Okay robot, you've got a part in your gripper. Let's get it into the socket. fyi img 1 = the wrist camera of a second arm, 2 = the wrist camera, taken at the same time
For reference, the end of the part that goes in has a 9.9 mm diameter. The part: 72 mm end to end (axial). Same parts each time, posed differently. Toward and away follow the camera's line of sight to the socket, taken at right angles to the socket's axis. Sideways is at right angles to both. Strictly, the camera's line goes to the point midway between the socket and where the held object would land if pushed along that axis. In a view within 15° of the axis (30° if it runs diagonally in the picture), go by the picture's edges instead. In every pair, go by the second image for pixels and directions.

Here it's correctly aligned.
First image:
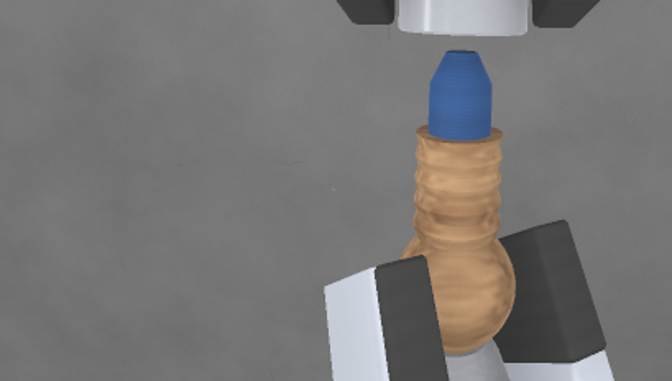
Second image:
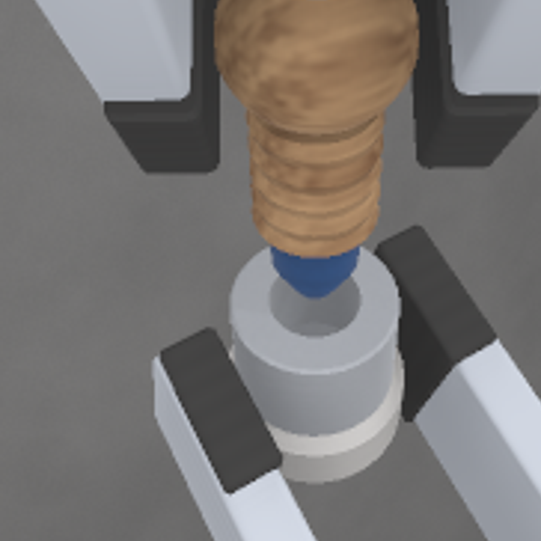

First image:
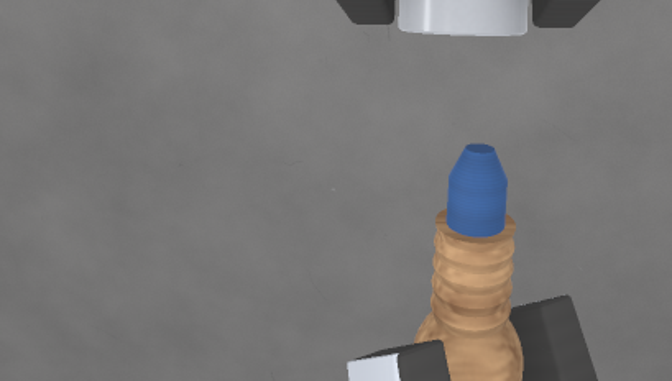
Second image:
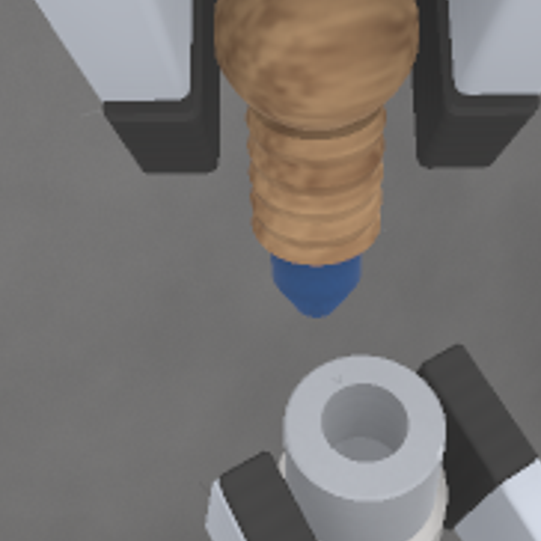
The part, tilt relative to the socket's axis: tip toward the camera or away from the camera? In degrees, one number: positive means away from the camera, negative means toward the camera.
-3
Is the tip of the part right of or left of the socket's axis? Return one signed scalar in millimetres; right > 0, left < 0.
-6
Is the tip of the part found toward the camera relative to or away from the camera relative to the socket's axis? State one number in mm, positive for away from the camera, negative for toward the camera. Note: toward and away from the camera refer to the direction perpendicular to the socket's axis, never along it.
+3

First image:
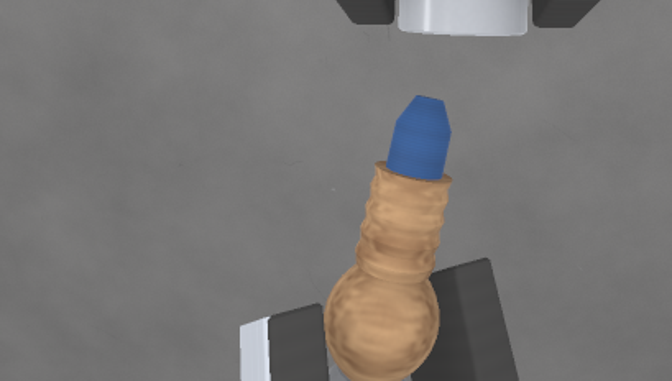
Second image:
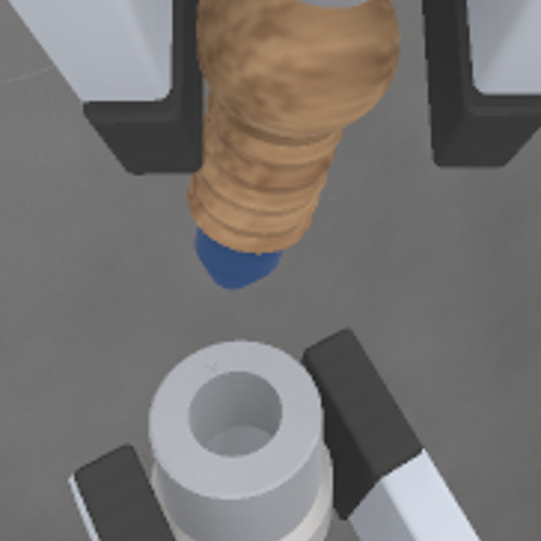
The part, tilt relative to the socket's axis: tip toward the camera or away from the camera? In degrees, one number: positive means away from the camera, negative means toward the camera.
+3
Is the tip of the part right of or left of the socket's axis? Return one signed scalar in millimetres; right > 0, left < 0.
+1
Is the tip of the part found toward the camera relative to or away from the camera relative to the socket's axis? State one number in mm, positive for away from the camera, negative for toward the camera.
+11

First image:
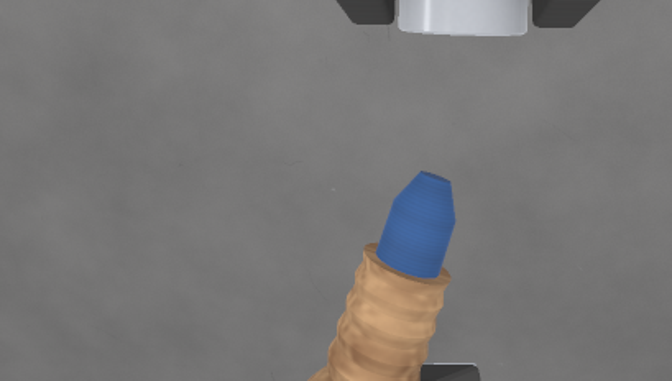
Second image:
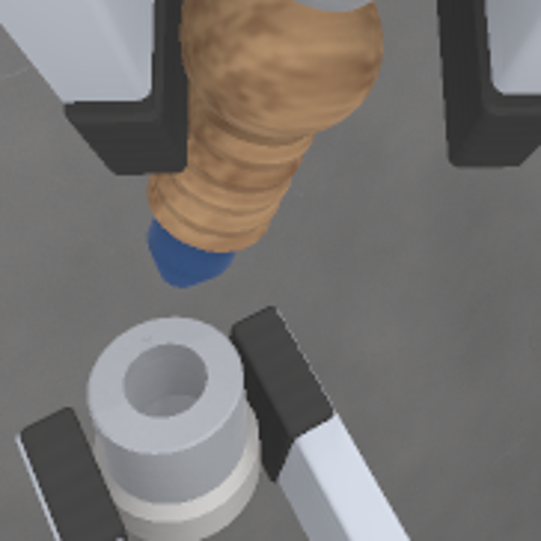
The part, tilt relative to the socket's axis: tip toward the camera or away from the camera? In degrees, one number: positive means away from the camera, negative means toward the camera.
+6
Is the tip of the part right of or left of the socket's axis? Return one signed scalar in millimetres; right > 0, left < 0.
+4

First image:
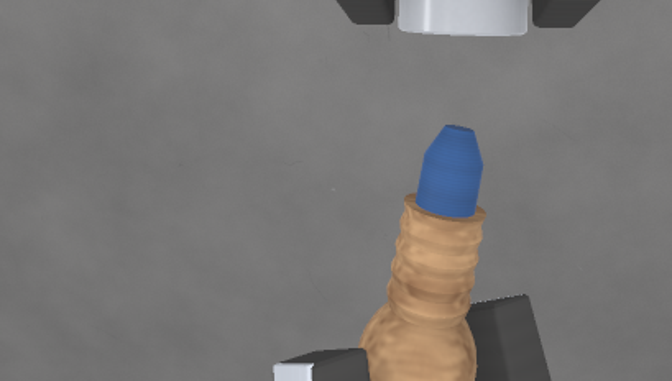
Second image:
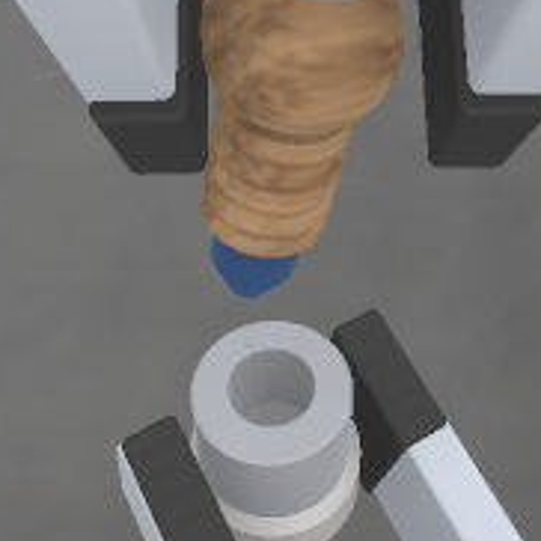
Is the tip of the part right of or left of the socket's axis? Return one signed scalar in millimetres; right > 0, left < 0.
-2
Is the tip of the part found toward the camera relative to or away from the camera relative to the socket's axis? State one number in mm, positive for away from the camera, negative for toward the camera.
+4

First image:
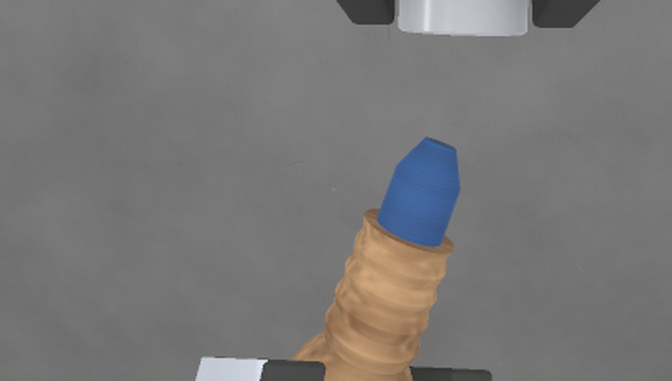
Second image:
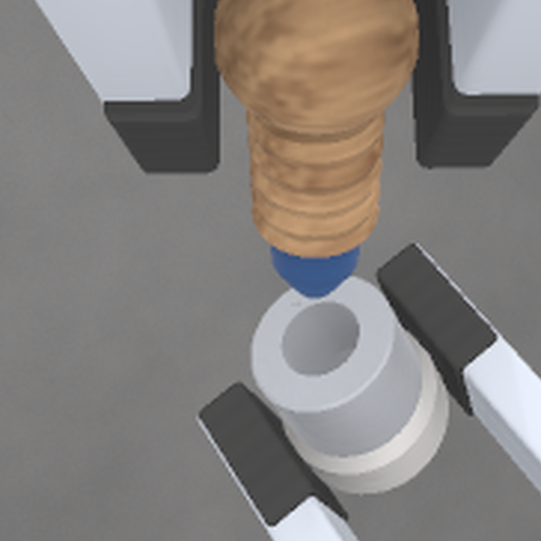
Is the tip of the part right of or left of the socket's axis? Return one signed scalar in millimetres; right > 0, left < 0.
+3
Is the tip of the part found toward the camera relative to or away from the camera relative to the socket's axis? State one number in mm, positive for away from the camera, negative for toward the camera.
-5
